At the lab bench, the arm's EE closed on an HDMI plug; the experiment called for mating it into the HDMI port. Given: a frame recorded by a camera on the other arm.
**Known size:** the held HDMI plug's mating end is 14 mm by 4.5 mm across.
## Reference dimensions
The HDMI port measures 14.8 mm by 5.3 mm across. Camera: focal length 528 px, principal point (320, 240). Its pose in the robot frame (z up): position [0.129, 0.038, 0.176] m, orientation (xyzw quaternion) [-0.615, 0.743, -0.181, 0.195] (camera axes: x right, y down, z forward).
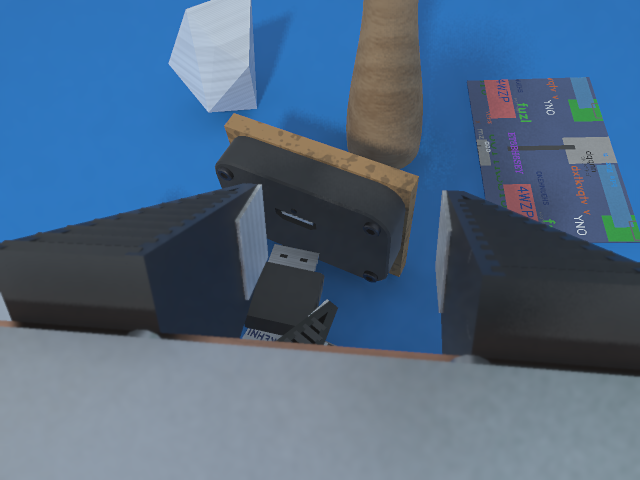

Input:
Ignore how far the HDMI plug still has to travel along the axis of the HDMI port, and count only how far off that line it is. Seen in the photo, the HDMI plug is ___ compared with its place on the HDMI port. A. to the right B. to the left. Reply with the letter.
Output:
A

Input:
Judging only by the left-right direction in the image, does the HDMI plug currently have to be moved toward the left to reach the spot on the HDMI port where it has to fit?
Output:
Yes

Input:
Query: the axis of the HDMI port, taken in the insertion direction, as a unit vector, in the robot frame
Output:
[0.80, -0.59, 0.00]

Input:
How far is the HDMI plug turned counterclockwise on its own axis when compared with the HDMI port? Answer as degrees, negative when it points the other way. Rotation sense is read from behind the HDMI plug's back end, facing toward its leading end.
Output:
-4

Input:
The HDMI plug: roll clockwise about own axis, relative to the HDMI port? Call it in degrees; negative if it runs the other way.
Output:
+4

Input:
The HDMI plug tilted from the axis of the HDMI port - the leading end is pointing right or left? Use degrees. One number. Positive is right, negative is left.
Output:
-9

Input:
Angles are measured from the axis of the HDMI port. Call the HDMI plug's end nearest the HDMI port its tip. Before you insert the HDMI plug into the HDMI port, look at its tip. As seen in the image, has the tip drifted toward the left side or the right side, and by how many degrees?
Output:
The left side, 9 degrees

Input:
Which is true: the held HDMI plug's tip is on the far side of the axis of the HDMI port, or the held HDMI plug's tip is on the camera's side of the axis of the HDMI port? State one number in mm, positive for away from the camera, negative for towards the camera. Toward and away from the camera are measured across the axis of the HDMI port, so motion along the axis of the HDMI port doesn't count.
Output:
-2

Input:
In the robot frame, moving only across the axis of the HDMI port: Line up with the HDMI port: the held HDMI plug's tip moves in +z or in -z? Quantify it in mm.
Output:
0 mm

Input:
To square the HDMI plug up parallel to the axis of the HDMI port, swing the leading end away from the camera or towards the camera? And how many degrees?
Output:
Towards, 20°

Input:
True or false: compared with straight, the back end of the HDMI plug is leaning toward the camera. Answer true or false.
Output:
true

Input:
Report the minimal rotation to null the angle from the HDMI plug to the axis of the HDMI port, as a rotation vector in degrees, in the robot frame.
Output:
[-9, -12, -15]

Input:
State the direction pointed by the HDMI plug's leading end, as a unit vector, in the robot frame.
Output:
[0.90, -0.34, -0.26]
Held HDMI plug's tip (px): (296, 253)
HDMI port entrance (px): (295, 220)
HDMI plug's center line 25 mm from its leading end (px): (275, 317)
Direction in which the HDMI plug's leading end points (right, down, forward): [0.20, -0.69, 0.69]
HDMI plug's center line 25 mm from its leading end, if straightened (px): (256, 322)
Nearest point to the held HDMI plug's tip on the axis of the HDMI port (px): (280, 246)
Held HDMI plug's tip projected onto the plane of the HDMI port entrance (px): (312, 226)
